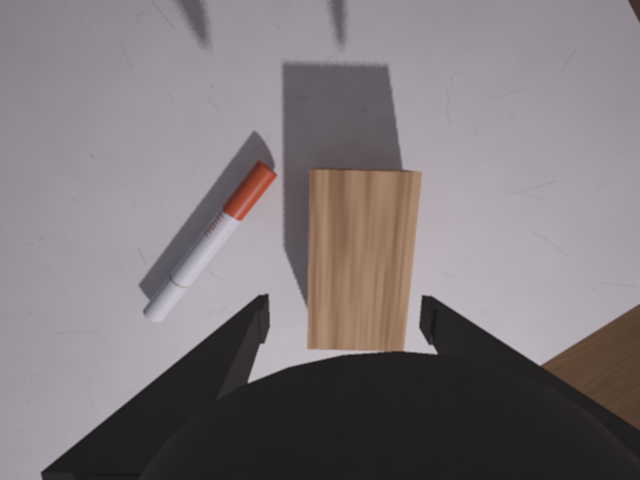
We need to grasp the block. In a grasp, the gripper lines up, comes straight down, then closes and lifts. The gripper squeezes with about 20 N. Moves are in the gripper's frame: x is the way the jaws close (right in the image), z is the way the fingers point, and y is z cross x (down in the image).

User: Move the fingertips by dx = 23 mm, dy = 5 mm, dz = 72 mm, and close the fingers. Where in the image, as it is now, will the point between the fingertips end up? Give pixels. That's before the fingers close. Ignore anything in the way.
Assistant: (372, 268)

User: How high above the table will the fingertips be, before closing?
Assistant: 22 mm

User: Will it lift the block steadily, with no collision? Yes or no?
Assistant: No

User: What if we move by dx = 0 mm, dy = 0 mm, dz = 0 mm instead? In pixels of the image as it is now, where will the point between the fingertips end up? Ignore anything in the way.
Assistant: (344, 310)

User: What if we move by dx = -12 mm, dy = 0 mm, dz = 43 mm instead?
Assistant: (319, 275)

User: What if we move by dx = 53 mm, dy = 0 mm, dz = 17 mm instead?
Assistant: (448, 295)

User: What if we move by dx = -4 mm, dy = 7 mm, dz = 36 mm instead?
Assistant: (332, 291)

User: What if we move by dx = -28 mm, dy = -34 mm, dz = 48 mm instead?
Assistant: (291, 215)

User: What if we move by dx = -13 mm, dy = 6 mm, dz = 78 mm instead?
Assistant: (317, 266)

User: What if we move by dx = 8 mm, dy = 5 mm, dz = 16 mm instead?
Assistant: (357, 304)
